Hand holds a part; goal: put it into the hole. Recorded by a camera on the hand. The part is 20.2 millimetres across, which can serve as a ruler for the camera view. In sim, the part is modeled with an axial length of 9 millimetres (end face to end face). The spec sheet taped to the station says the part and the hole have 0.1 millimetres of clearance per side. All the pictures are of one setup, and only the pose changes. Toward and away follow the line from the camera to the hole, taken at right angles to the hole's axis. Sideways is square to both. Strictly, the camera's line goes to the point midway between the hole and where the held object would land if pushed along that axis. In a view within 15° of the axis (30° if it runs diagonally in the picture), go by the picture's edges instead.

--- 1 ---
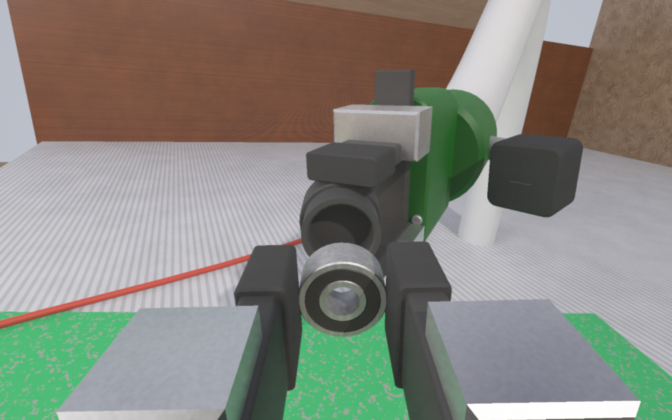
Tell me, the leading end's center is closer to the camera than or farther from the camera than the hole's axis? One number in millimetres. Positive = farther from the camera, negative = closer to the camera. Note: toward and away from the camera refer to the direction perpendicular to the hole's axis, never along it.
0
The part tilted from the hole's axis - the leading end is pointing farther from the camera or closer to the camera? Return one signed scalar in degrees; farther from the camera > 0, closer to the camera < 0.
0
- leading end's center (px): (342, 279)

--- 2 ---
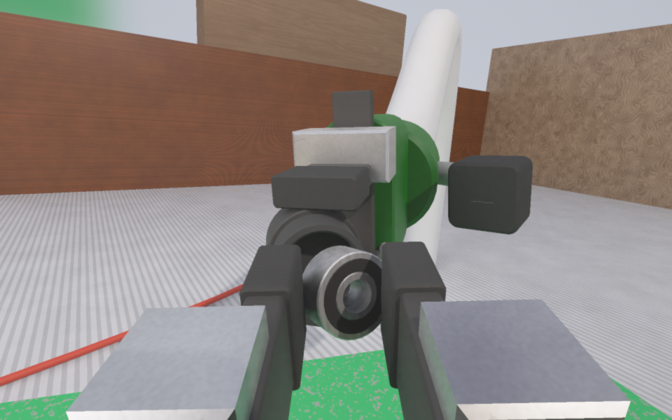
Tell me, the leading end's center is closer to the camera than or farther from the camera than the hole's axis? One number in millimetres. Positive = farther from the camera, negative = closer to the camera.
2
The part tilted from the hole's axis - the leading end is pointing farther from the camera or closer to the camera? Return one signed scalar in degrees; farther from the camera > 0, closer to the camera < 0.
4
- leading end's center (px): (337, 286)

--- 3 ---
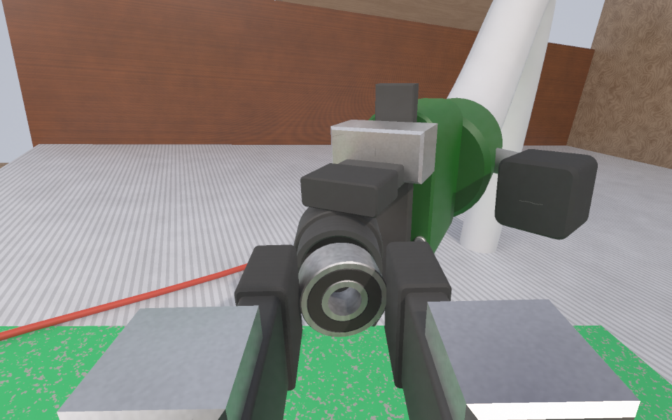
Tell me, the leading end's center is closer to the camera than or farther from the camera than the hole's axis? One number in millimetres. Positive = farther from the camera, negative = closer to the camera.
-4
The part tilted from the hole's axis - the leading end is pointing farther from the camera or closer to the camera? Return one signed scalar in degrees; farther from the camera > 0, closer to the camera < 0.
0
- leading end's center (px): (338, 279)

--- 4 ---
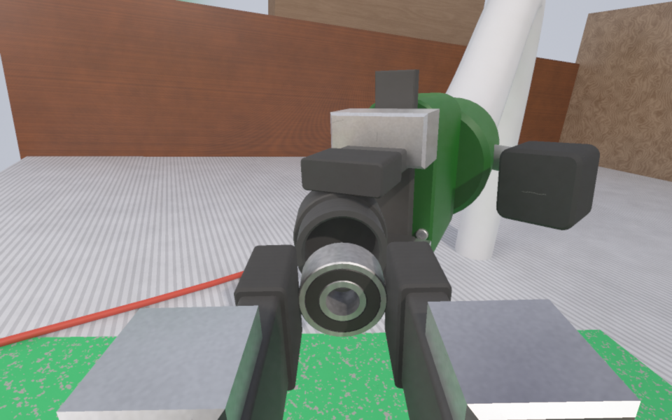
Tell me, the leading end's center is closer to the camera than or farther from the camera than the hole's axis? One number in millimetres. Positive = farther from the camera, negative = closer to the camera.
3
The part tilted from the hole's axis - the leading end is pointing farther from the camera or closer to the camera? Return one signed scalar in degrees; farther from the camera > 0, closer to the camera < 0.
-2
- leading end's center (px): (342, 279)

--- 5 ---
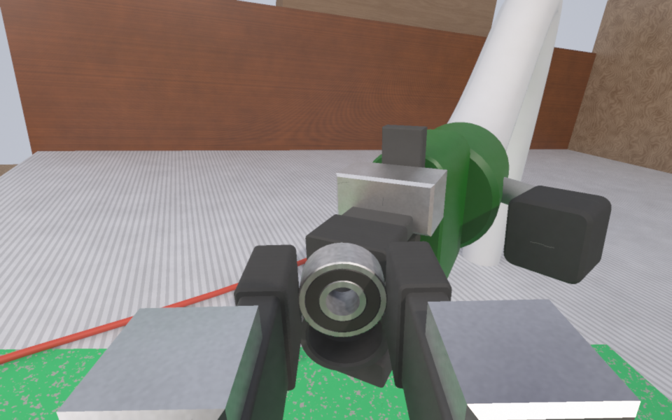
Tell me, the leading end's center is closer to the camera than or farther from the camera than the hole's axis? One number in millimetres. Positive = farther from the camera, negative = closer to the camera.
-18
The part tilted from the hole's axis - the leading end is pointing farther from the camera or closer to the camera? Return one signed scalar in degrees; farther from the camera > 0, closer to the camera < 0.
0
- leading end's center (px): (342, 279)

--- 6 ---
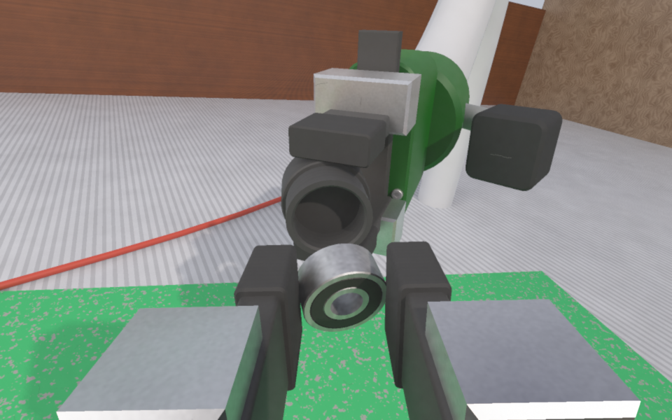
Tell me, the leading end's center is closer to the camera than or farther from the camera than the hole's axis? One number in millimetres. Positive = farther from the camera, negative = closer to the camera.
5
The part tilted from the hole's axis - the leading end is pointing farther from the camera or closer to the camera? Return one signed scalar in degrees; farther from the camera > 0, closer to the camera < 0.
-10
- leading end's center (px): (336, 274)
